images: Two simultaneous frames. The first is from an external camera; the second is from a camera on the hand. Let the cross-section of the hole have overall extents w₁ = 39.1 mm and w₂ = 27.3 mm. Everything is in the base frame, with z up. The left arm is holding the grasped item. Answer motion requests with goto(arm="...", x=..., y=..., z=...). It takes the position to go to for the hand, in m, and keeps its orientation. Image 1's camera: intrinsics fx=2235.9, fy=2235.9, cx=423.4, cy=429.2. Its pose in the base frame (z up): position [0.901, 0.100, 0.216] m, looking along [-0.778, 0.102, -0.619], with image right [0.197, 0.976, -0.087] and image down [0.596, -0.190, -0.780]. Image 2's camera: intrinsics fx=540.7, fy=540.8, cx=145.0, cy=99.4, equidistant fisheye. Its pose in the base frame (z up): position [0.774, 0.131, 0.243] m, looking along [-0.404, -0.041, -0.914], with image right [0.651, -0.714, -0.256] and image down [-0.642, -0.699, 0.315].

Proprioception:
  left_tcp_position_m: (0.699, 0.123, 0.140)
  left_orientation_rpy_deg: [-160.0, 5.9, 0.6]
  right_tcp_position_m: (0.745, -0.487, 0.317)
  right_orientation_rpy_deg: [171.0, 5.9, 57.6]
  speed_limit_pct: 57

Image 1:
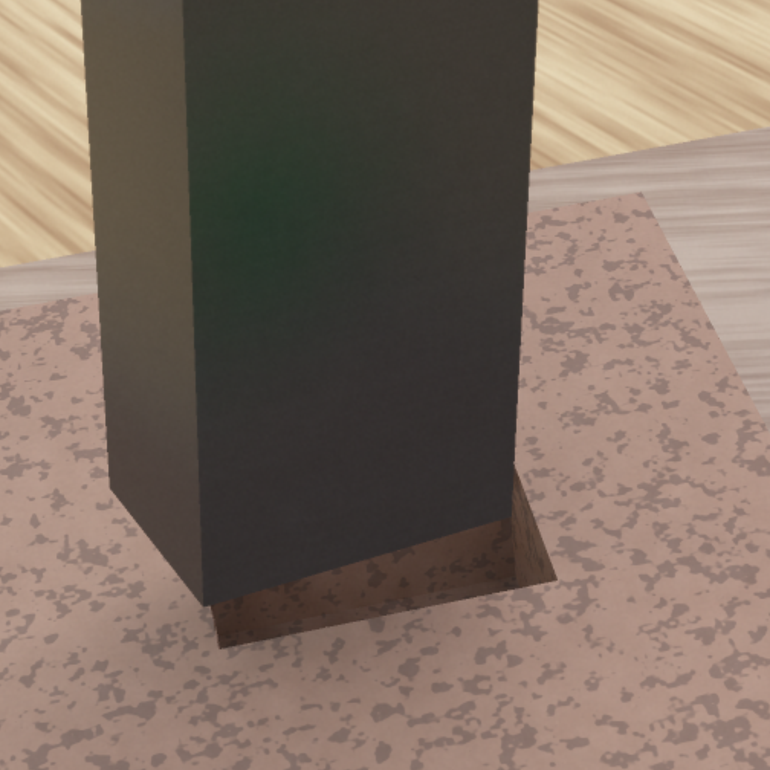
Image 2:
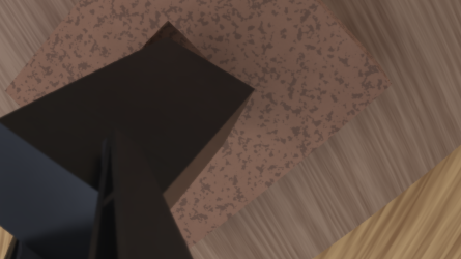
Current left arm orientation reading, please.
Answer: [-160.0, 5.9, 0.6]

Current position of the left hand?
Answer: (0.699, 0.123, 0.140)

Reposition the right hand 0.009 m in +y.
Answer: goto(arm="right", x=0.745, y=-0.478, z=0.317)
